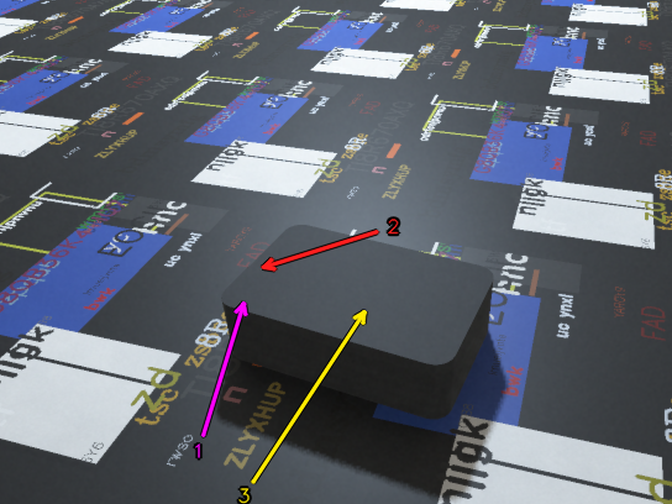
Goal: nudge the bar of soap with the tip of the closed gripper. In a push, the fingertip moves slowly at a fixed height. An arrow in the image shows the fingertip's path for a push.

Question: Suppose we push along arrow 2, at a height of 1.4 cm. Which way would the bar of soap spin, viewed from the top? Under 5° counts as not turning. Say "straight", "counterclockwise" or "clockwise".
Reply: counterclockwise
